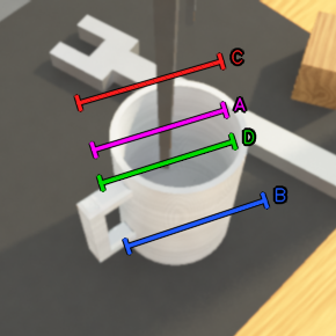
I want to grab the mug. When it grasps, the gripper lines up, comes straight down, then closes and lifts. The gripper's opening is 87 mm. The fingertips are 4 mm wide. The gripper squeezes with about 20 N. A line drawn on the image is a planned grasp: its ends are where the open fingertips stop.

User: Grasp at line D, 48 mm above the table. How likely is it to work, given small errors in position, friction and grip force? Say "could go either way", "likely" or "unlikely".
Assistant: likely
